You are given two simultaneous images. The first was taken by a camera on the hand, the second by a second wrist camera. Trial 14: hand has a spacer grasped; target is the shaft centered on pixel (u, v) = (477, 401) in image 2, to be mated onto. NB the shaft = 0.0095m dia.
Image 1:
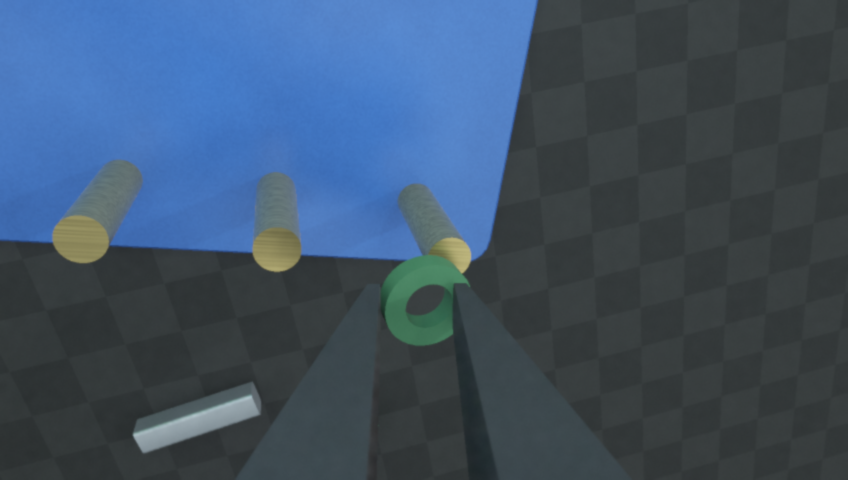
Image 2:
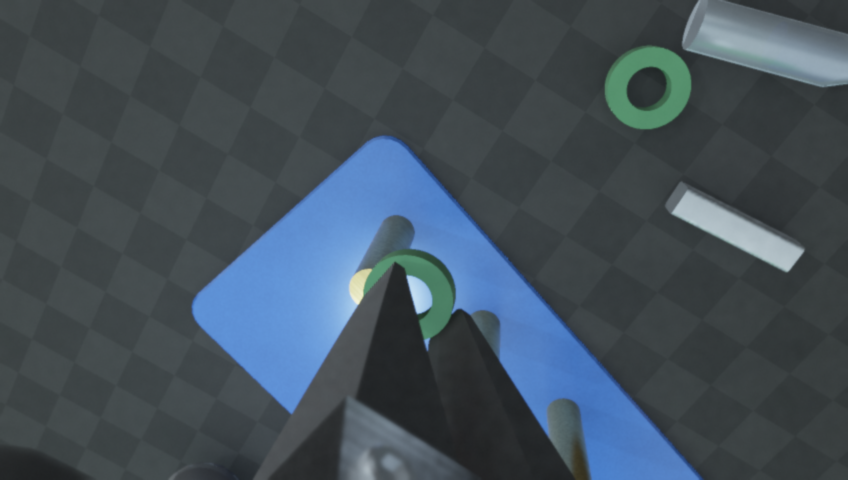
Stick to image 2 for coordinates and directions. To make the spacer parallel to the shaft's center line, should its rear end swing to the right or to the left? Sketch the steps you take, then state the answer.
Leading end at (412, 291)
10 mm back along its center line: (402, 308)
If it were straight, that would be at (405, 312)
The difference has a component of 3.8 px to the left
At about 5.12 px/mm, that's 3.8 / 5.12 = 0.7 mm
Its rear end leans asin(0.7 / 10) = 4° that way, so its leading end points to the right
Final answer: right
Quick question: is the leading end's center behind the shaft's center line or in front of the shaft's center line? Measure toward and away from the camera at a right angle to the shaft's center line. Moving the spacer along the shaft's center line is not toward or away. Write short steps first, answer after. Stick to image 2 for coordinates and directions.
Image 2: leading end at (412, 291), shaft at (477, 401)
Image 1: leading end at (421, 294), shaft at (277, 249)
Let g be the gap along the axis, d the offset away from image 2's camera, and s the offset to the right in image 2
s ≈ -18.0 mm
In image 2 it looks -21.2 mm out along the axis: 0.56 g + 0.82 d + 0.09 s = -21.2
In image 1 it looks 10.1 mm out along the axis: 0.4 g - 0.74 d + 0.54 s = 10.1
Solving: g = 2.4 mm, d = -25.5 mm
Final answer: in front
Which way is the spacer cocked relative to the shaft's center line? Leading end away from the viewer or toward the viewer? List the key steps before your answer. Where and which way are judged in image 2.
Leading end at (412, 291)
10 mm back along its center line: (402, 308)
If it were straight, that would be at (405, 312)
The difference has a component of 3.8 px toward the viewer
At about 4.58 px/mm, that's 3.8 / 4.58 = 0.8 mm
Its rear end leans asin(0.8 / 10) = 5° that way, so its leading end points away from the viewer
Final answer: away
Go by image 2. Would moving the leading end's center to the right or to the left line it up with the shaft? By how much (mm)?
right, 18.0 mm
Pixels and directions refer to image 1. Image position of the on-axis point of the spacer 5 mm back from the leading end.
(429, 306)
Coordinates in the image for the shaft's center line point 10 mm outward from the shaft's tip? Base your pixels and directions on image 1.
(277, 271)
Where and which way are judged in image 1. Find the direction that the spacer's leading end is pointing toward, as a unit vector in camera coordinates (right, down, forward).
[-0.31, -0.40, 0.86]
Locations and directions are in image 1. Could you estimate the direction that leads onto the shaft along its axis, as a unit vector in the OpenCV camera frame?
[-0.21, -0.39, 0.90]
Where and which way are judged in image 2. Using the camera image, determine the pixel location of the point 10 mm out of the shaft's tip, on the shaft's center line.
(476, 429)
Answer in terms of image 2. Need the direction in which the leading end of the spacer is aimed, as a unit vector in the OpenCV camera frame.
[0.18, -0.26, 0.95]
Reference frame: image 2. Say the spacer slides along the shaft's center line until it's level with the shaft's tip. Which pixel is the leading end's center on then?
(413, 286)
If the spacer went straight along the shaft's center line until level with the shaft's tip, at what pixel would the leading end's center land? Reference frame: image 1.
(419, 289)
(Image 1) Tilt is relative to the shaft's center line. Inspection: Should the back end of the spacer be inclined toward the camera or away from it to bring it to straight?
The back end should be inclined 3° toward the camera.
